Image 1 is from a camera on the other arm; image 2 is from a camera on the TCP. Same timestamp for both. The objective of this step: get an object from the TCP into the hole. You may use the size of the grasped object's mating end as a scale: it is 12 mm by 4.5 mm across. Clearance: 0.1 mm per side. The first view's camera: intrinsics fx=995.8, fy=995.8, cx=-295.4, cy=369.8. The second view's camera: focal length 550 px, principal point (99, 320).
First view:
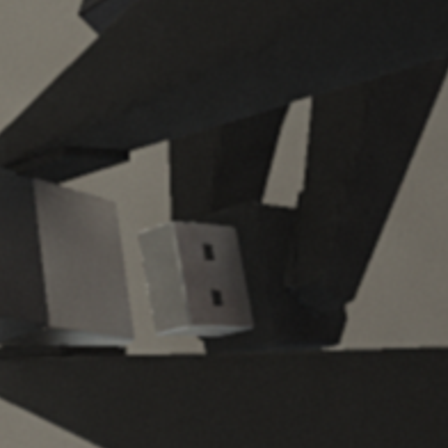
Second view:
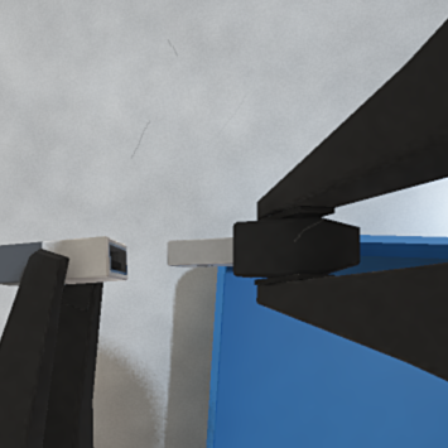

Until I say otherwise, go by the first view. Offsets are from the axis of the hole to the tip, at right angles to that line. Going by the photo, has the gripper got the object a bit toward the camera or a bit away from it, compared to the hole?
A bit away from the camera, 0.9 mm.
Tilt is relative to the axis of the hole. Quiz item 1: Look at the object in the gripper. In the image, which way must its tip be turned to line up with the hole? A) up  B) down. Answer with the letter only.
A
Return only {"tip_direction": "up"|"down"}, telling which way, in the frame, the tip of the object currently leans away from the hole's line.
{"tip_direction": "down"}
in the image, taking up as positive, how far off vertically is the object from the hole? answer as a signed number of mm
+1.8 mm
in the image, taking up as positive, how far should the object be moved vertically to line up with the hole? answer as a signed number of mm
-1.8 mm
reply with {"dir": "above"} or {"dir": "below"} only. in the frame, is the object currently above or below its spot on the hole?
{"dir": "above"}
